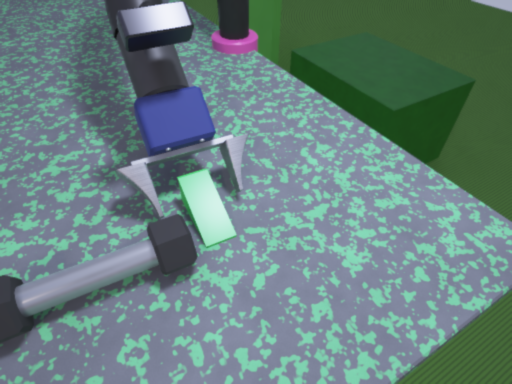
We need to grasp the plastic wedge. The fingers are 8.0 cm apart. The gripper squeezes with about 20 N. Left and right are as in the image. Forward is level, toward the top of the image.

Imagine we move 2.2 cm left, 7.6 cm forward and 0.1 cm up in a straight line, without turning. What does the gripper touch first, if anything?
Nothing
